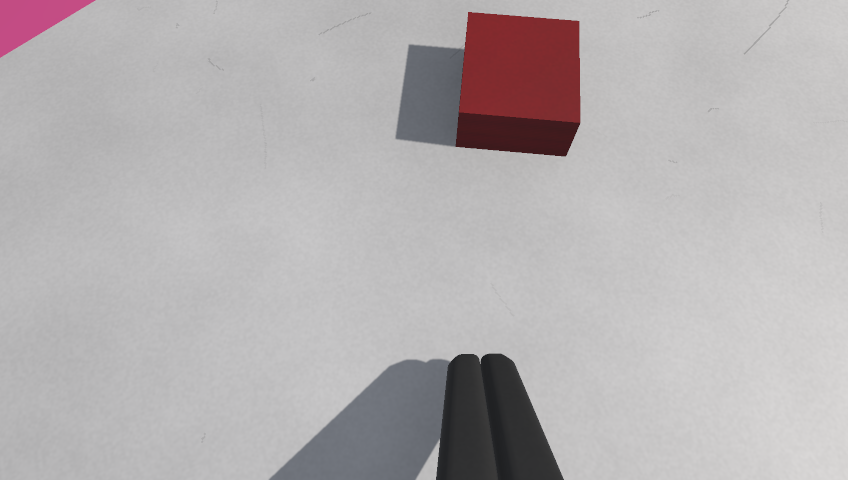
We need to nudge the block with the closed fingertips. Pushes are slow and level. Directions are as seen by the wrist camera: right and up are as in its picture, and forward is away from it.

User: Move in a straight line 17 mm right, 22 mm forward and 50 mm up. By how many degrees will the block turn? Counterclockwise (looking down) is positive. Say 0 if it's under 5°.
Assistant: 27

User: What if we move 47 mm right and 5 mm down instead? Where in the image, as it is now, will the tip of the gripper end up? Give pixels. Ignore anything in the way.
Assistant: (772, 396)
